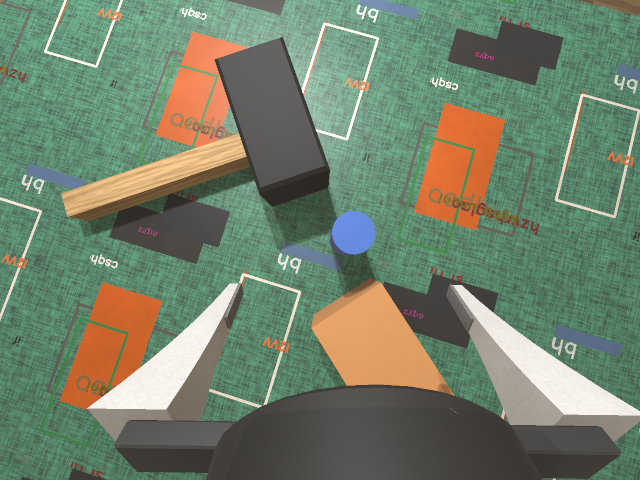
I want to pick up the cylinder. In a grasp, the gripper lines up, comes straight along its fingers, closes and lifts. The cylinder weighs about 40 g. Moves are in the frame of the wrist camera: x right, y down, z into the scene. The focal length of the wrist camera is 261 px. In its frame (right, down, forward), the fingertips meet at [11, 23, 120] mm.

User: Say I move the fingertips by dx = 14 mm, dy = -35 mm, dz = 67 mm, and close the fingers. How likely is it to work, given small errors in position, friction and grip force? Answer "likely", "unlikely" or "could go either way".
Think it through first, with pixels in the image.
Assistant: Open fingertips: [290, 222] and [421, 223]
Their height above the table: 56 mm
Way in: clear.
The fingers overlap it by 13 mm from their tips.
Width at the pads: 28 mm
Once gripped, the pads press on it head-on.
Weight: about 40 g
Center of mass: [349, 236]
The pads can hold that.
Answer: likely
